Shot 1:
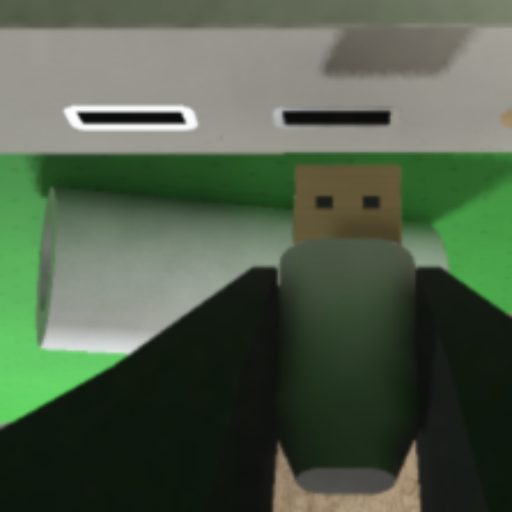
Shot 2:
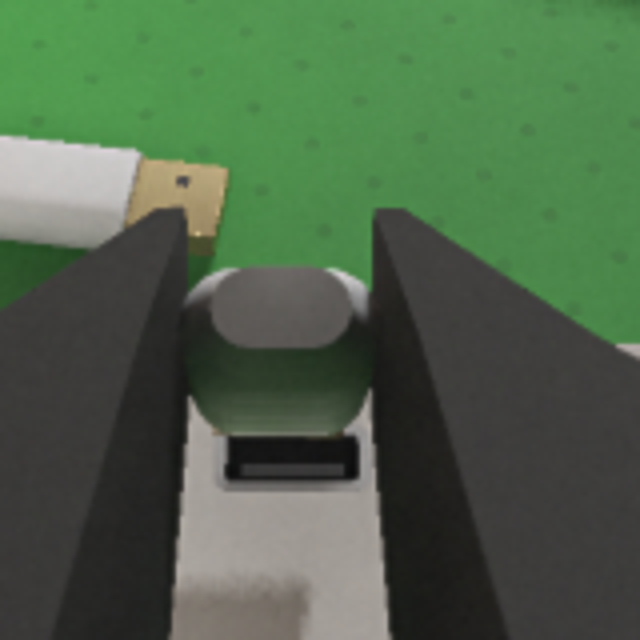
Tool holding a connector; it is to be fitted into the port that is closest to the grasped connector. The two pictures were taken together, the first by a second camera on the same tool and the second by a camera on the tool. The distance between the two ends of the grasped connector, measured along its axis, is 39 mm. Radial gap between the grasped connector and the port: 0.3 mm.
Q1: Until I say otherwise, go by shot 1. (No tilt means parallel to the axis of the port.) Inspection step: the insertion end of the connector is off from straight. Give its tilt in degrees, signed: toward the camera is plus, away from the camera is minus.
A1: -22°
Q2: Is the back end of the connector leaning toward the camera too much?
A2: Yes
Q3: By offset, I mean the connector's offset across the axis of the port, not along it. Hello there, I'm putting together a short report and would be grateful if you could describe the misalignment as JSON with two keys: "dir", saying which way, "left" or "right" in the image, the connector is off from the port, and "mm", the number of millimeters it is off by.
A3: {"dir": "right", "mm": 1}
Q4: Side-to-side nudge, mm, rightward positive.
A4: -1 mm
